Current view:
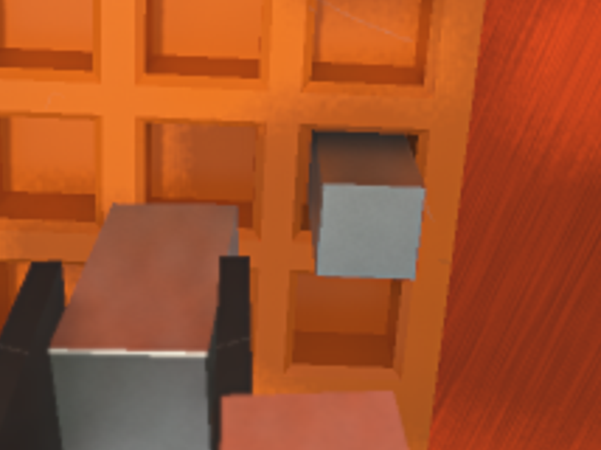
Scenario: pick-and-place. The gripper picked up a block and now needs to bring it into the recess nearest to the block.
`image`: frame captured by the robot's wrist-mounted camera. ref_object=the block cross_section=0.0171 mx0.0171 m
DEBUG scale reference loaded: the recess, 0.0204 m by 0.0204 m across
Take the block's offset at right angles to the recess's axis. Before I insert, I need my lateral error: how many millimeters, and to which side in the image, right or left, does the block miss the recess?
1.3 mm, left

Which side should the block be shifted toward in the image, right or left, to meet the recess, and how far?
Right, 1.3 mm

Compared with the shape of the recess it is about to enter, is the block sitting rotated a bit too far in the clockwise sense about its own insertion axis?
No

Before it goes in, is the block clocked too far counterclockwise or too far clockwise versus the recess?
counterclockwise

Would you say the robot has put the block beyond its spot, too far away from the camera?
No

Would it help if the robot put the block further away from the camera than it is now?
Yes

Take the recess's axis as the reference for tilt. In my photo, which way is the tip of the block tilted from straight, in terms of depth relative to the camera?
Toward the camera

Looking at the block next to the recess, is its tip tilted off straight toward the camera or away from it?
Its tip is tilted off toward the camera.

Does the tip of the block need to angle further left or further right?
Further left

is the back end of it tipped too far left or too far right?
left
